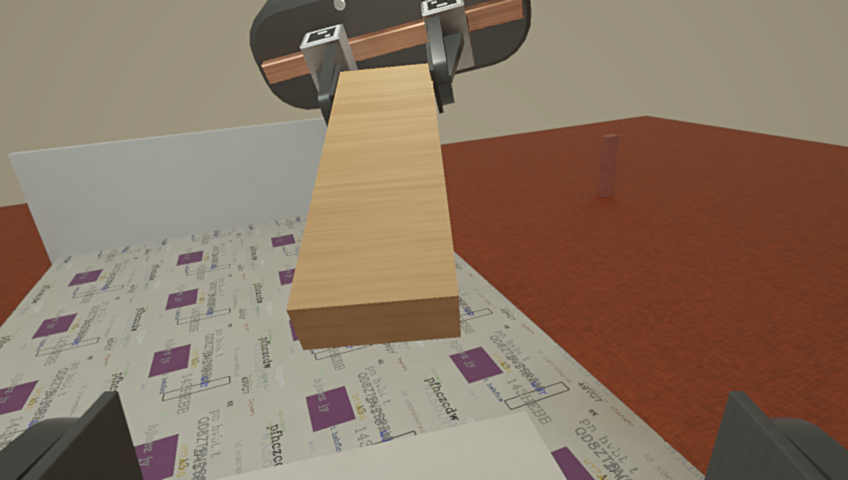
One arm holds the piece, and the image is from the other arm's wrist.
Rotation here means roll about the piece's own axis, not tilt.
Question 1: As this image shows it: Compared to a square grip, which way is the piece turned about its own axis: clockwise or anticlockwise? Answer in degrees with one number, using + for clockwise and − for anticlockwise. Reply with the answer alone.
+9

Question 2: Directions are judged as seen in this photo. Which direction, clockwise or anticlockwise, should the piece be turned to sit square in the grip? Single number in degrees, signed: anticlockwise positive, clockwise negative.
+9

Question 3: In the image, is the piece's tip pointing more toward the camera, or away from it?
Toward
